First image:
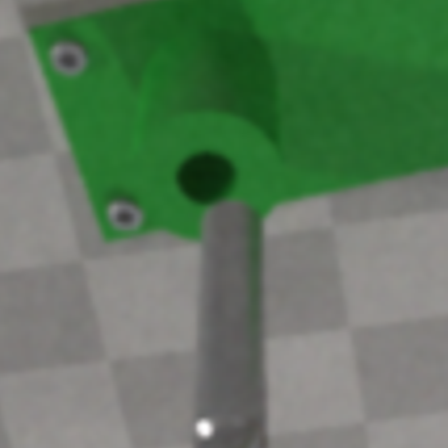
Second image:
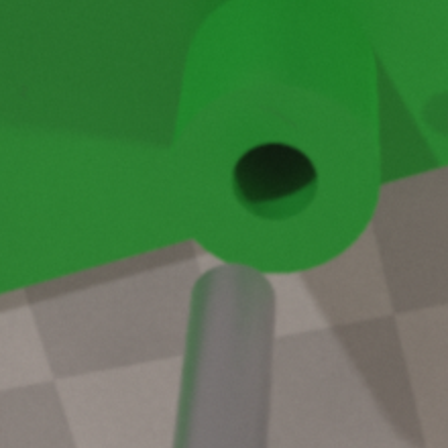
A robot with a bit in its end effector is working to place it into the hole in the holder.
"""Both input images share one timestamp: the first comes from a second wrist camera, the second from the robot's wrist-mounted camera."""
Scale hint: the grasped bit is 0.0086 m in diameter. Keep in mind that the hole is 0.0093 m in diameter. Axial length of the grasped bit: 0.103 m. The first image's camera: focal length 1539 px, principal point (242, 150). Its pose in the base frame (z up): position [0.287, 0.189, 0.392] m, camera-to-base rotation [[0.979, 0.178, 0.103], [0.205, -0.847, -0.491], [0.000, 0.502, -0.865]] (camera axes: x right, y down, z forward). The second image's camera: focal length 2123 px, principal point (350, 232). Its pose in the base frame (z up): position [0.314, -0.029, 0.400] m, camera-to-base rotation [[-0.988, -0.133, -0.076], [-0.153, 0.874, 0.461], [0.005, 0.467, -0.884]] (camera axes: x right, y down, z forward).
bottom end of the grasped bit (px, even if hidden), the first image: (232, 223)
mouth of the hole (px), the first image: (206, 178)
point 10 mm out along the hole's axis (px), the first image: (205, 214)
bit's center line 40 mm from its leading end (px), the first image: (230, 412)
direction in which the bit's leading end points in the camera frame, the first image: [0.00, -0.50, 0.87]
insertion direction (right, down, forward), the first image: [0.00, -0.50, 0.87]
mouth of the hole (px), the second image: (274, 181)
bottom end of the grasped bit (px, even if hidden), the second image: (233, 297)
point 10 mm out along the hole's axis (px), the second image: (272, 224)
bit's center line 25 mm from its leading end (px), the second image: (221, 434)
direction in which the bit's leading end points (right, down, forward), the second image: [0.00, -0.47, 0.88]
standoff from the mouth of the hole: 0.018 m
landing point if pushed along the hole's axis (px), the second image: (241, 213)
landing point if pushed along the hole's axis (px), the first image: (233, 157)

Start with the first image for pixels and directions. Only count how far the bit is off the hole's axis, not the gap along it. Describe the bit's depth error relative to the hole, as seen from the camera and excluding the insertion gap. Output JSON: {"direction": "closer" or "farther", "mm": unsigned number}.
{"direction": "closer", "mm": 4}

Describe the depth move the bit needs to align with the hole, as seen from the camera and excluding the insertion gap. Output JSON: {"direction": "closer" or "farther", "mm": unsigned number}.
{"direction": "farther", "mm": 4}

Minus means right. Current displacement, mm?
-4 mm

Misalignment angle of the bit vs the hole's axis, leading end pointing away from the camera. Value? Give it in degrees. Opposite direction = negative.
0.0
